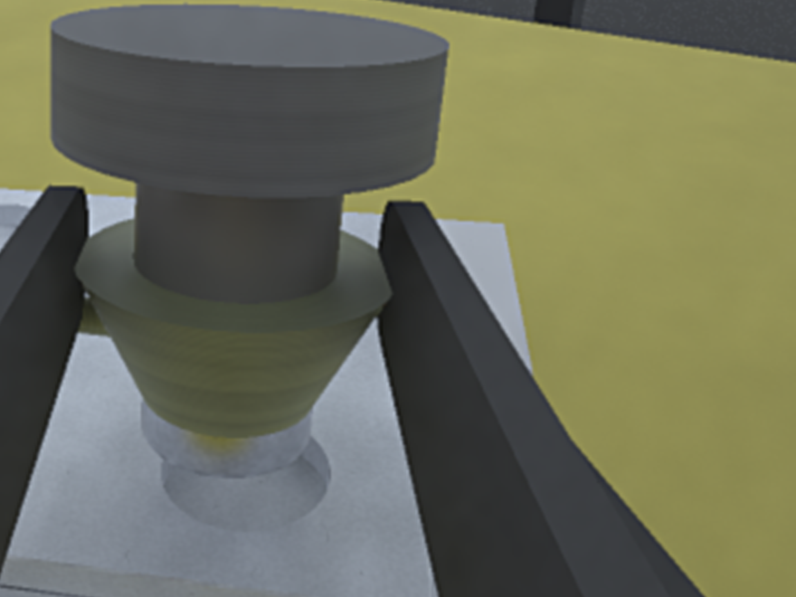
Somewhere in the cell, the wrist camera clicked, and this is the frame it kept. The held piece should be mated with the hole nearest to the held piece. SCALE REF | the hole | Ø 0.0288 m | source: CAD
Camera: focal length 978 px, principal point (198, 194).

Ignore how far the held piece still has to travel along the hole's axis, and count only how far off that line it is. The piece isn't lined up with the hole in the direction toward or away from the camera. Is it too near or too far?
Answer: Too near
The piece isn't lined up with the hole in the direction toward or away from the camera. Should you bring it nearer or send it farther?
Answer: Farther
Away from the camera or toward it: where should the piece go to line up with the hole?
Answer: Away from it
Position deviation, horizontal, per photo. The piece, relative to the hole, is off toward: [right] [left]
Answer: Left
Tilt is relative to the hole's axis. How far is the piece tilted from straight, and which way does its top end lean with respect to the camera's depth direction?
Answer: 8.5 degrees, top end away from the camera
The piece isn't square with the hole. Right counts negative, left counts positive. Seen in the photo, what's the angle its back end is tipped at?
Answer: -3.2°
